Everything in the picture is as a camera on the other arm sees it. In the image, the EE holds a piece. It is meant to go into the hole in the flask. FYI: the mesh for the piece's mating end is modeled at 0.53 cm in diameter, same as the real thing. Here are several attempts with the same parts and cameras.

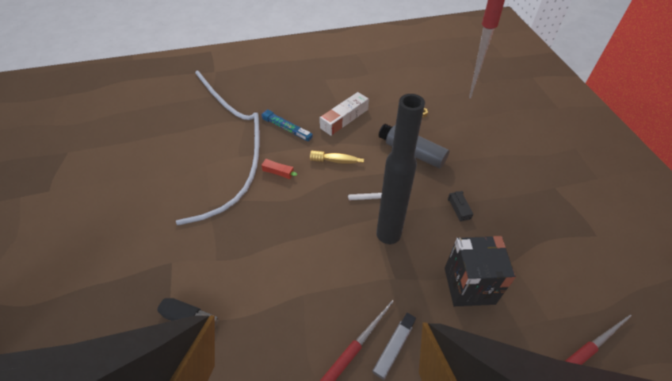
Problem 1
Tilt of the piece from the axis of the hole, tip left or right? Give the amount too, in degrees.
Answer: 2° right

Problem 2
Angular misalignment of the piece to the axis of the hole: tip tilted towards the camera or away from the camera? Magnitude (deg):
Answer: 3° towards

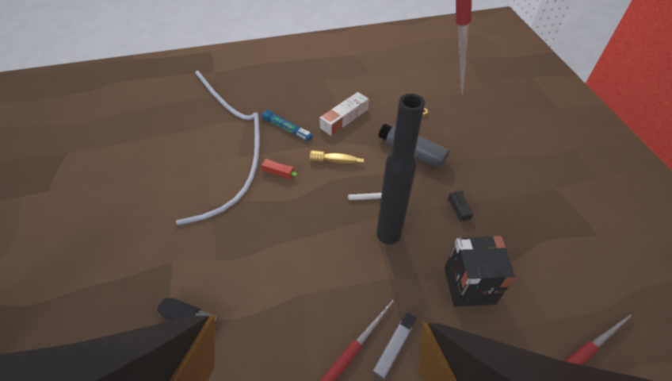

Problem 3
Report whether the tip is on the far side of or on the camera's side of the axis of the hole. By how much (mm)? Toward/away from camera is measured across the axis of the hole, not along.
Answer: 8.8 mm to the far side

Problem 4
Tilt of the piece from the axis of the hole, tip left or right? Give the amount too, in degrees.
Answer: 13° right

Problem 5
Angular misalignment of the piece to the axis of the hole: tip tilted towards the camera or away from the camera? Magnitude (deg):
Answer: 3° towards

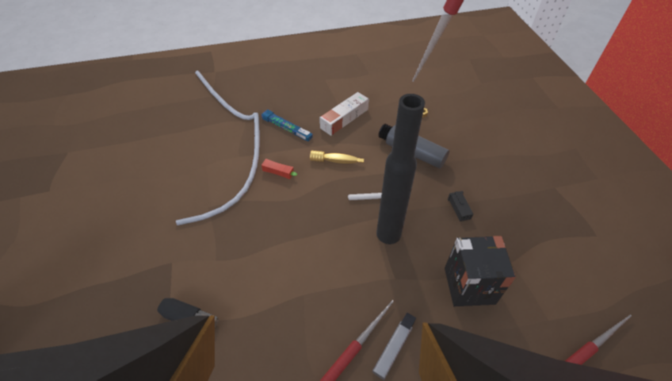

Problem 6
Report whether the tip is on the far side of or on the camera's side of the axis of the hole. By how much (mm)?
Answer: 4.2 mm to the far side

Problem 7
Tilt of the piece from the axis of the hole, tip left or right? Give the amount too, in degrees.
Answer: 17° left

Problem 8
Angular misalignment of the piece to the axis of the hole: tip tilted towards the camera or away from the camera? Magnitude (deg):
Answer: 8° towards

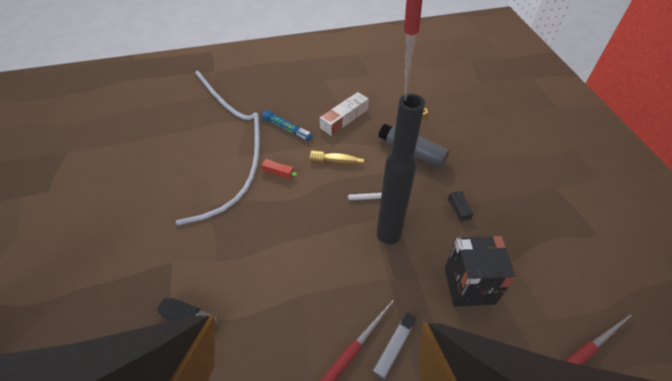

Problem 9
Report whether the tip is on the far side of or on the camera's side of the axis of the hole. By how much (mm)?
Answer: 3.1 mm to the camera's side

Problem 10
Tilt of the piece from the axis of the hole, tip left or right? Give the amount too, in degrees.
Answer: 3° right

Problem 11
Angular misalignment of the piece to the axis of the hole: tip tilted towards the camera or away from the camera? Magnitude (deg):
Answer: 1° towards

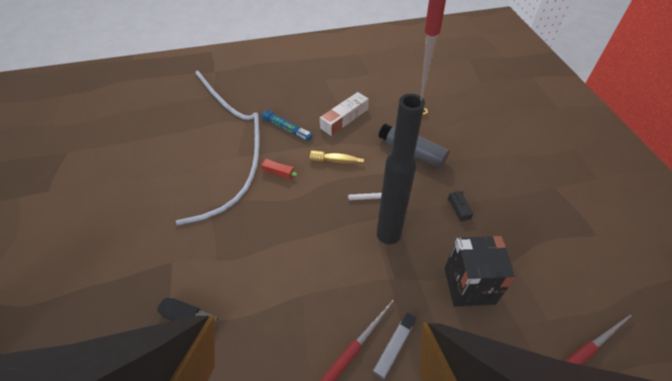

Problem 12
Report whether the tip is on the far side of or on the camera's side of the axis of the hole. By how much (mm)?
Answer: 5.3 mm to the camera's side

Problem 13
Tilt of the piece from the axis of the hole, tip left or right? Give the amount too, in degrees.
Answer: 2° right

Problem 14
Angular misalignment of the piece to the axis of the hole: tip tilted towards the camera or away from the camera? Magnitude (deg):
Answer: 2° away

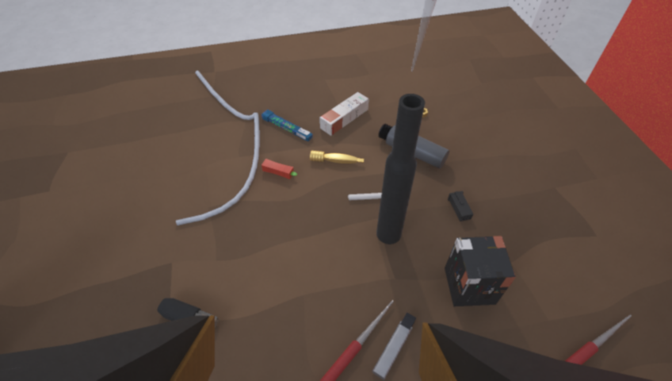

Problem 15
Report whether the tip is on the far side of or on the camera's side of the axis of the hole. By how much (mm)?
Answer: 1.8 mm to the camera's side

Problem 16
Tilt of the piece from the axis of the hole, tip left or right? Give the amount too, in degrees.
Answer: 5° left

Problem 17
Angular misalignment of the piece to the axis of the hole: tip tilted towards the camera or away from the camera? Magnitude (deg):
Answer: 2° away

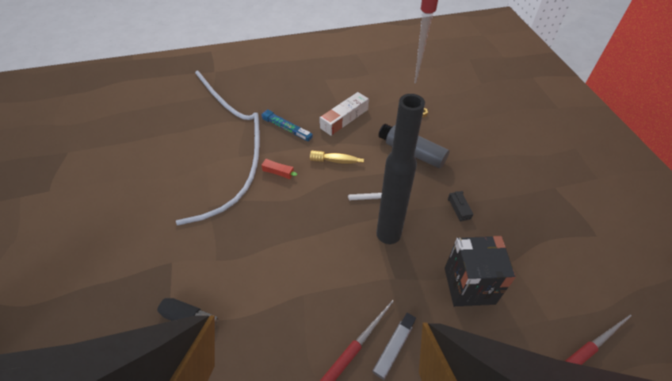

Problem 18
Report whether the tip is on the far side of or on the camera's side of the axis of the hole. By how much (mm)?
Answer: 0.0 mm

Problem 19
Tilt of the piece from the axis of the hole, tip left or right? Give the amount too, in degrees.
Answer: 0°

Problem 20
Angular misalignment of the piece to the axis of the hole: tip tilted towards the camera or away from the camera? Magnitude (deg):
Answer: 0°

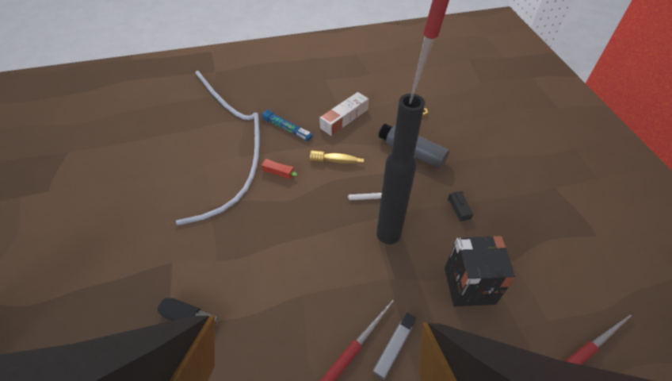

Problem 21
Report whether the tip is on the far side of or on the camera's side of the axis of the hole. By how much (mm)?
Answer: 4.5 mm to the camera's side

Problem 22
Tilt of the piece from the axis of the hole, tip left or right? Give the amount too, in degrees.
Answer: 6° left

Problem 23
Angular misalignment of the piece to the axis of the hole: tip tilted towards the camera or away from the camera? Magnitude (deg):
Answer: 4° towards
